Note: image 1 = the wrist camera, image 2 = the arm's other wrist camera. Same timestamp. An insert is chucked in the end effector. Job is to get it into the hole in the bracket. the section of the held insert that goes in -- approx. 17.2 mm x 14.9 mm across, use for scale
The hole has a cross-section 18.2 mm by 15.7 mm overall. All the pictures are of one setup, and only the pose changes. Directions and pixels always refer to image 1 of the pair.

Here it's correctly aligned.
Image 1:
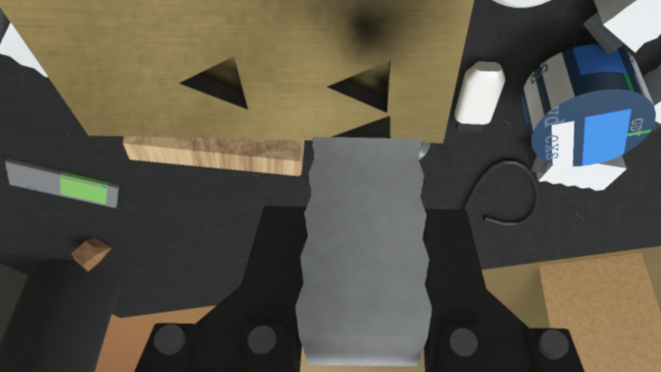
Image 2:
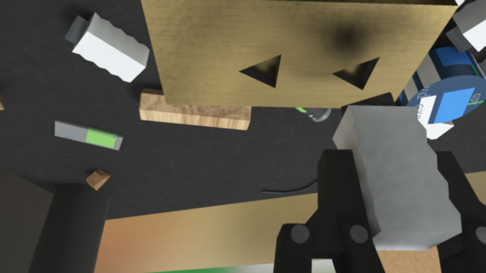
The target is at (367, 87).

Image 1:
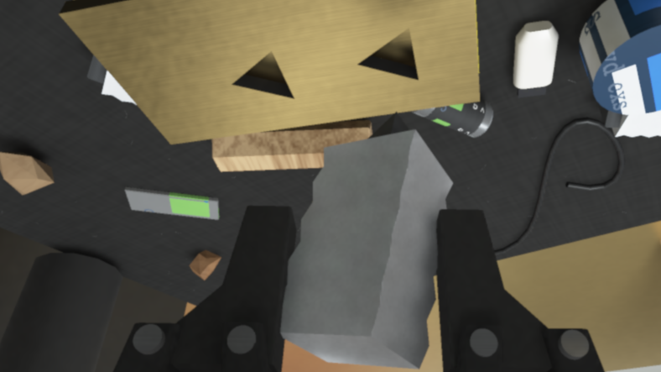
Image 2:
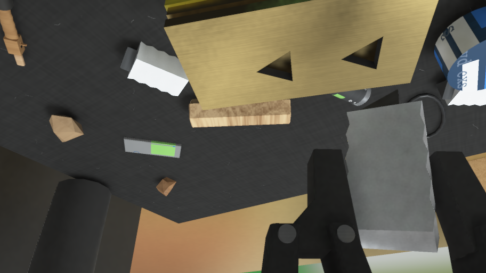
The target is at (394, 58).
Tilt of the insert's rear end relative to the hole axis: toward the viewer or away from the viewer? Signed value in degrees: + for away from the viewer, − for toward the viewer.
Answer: 2

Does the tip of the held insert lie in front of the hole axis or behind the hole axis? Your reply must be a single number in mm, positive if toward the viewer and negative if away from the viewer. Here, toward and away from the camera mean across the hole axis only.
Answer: 2.9

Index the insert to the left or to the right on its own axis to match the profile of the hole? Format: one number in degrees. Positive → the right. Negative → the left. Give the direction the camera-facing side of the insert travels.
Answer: 18
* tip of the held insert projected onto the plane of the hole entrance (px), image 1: (393, 49)

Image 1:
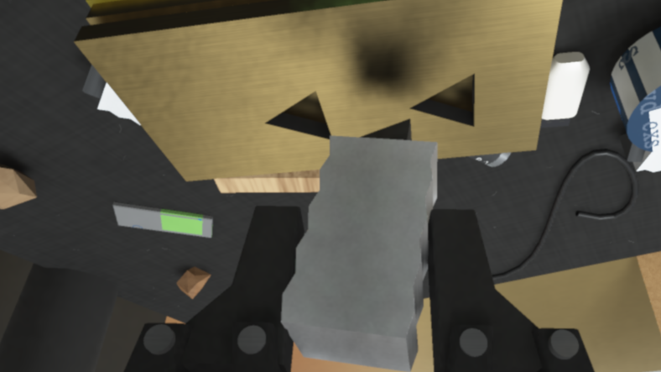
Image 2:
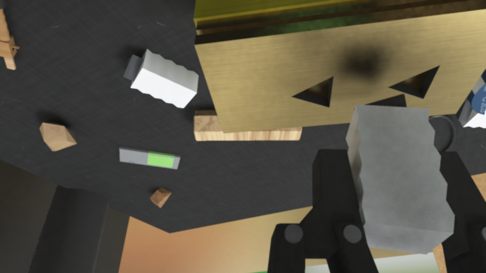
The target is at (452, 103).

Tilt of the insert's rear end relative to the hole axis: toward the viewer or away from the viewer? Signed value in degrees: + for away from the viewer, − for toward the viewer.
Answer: -2

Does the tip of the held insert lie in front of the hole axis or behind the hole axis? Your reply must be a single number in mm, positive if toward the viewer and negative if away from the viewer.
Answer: -0.4

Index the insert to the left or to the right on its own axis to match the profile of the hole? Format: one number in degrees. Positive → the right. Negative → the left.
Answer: -3
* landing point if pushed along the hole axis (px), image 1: (390, 110)

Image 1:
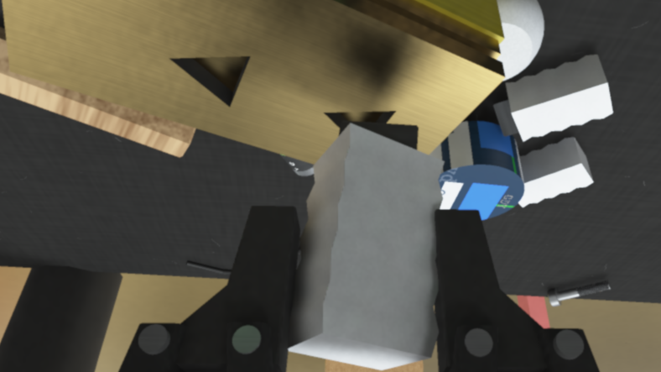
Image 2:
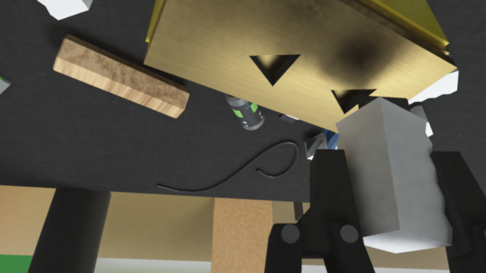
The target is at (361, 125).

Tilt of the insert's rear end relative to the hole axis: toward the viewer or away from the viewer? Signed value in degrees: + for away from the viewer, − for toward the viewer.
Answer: 4

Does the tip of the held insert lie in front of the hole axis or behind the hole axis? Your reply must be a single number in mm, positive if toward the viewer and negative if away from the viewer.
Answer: 9.1

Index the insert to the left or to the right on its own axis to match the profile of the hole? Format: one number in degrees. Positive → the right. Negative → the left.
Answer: -1
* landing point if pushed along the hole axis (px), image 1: (380, 101)
